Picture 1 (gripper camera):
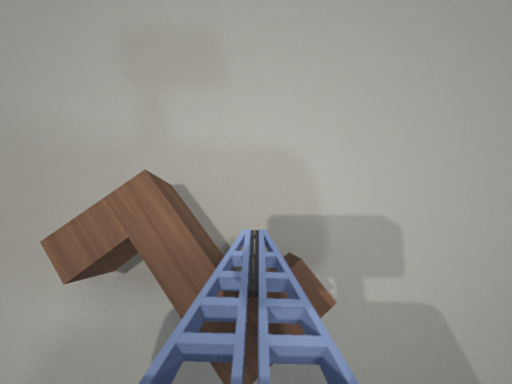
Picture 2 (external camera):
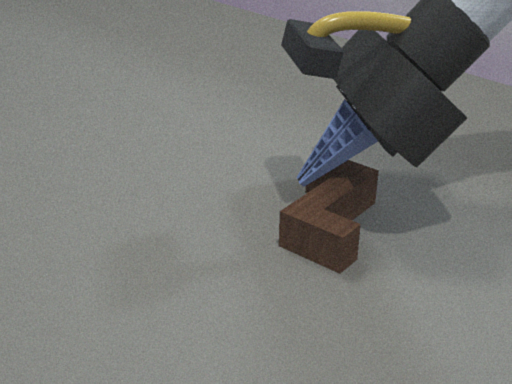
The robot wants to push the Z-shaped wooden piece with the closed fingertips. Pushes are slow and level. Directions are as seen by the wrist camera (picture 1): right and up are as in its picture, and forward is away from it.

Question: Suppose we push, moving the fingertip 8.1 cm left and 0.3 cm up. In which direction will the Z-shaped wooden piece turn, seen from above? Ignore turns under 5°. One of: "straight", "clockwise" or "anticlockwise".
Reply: anticlockwise

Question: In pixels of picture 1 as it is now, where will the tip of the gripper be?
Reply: [101, 226]

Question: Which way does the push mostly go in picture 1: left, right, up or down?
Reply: left

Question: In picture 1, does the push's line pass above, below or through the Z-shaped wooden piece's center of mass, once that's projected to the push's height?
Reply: Above it
